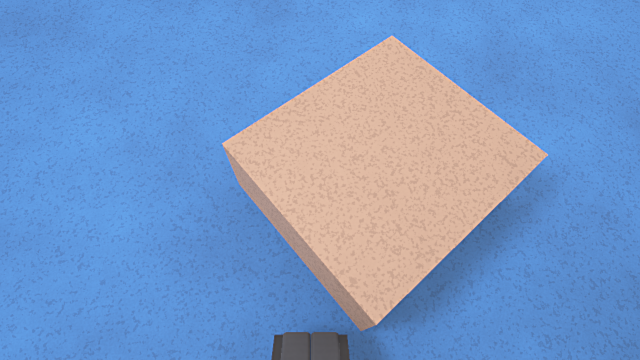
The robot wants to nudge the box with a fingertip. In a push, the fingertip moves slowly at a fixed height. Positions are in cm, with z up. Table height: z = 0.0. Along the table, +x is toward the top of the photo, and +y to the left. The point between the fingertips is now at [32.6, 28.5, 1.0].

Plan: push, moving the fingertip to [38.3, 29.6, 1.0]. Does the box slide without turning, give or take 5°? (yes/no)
no
